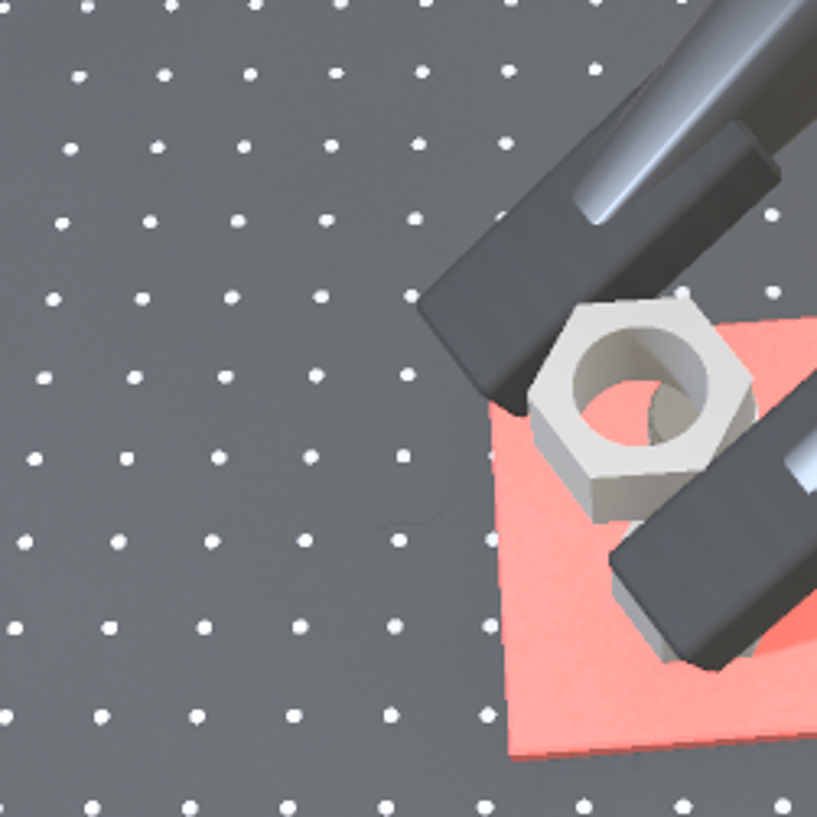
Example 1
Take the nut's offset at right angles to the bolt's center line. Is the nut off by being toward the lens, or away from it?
Toward the lens, 3 mm.
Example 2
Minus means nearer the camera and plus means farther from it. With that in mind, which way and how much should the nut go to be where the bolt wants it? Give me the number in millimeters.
+3 mm
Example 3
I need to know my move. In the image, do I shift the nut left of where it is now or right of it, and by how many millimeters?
Right of it, 4 mm
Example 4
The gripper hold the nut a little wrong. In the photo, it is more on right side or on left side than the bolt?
Left side
